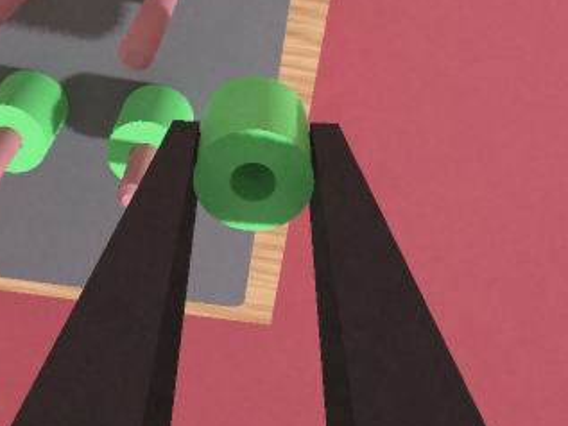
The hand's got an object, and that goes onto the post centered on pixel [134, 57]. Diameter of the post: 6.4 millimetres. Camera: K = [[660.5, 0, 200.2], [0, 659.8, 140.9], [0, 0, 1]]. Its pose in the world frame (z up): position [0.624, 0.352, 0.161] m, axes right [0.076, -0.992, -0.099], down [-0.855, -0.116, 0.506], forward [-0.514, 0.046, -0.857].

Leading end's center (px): (255, 122)
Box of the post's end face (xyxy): [124, 48, 143, 66]
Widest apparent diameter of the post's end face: 20 px
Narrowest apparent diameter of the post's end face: 17 px
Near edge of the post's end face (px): (136, 49)
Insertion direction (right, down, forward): [0.10, -0.51, 0.86]
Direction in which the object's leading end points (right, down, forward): [0.09, -0.50, 0.86]
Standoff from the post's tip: 7 mm
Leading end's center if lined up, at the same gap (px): (126, 73)
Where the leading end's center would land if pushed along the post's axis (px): (256, 104)
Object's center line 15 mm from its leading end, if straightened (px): (252, 170)

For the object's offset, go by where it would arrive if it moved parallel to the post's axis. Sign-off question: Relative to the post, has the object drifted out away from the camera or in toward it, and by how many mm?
Out away from the camera, 3 mm

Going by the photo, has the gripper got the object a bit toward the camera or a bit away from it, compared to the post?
A bit away from the camera, 3 mm.

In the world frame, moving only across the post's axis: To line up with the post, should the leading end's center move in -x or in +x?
+x

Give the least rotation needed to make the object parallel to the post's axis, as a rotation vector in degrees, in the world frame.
[-1, -1, 0]

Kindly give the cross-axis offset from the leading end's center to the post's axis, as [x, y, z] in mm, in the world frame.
[6.5, 22.2, 0.0]

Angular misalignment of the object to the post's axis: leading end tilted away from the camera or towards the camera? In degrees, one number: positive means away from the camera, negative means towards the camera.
0.8

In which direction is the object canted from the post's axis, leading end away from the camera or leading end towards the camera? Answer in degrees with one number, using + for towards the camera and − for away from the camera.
-0.8

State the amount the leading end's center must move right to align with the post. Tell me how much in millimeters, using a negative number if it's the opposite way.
-23
